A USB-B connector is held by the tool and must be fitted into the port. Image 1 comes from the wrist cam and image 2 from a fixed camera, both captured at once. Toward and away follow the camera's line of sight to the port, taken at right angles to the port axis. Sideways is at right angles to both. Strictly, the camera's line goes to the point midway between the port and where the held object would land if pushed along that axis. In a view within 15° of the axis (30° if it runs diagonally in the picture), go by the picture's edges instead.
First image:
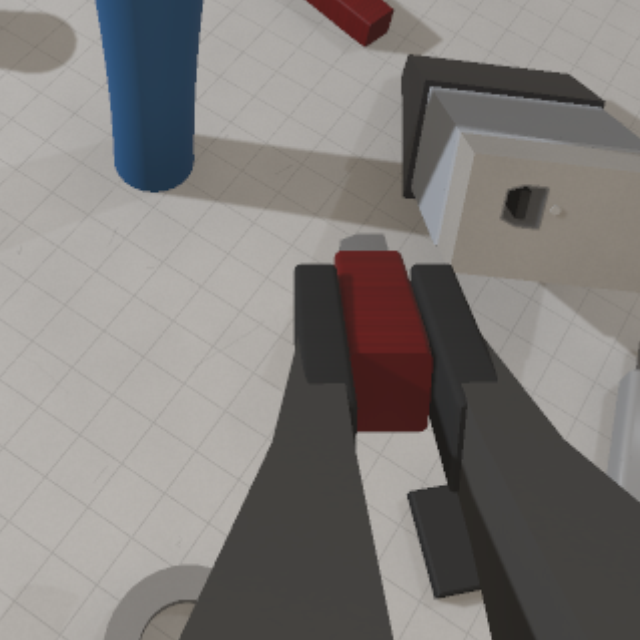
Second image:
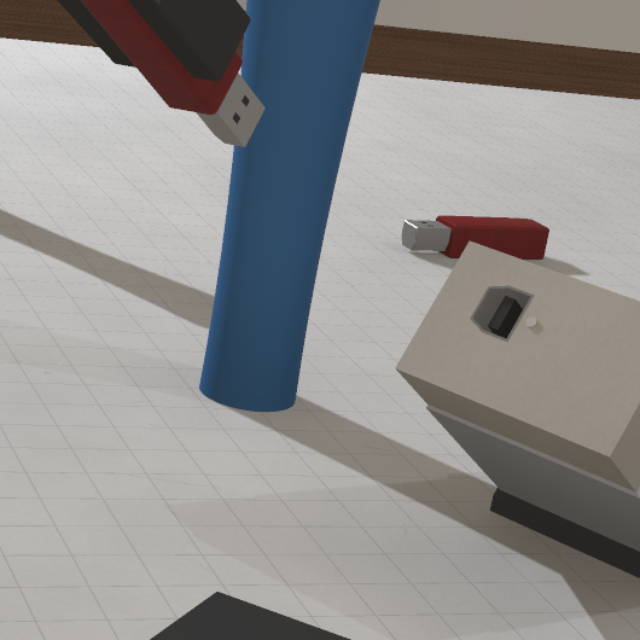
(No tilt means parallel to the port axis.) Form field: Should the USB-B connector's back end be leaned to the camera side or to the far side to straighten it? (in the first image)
The back end should be leaned 2° to the far side.
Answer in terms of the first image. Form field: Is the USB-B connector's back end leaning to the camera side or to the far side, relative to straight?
The back end leans 2° to the camera side.
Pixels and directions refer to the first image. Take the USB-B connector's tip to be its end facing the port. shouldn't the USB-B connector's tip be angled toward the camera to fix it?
yes
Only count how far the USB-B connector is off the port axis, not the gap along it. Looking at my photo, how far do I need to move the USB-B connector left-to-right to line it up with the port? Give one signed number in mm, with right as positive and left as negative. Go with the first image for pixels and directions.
+30.9 mm
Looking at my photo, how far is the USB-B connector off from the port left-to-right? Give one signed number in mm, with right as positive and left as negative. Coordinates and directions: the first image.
-30.9 mm
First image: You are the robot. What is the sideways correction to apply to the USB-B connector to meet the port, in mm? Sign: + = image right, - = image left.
+30.9 mm
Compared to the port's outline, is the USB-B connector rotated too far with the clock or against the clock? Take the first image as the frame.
against
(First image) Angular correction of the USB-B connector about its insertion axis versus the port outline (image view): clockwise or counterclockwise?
clockwise
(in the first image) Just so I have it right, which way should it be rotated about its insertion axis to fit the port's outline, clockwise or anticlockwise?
Clockwise
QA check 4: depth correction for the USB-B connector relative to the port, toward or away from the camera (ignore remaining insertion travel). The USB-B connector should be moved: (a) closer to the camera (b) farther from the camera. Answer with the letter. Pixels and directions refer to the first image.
b
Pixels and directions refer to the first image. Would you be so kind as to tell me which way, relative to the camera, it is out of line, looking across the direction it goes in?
Toward the camera
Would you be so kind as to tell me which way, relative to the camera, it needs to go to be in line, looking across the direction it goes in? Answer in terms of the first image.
Away from the camera
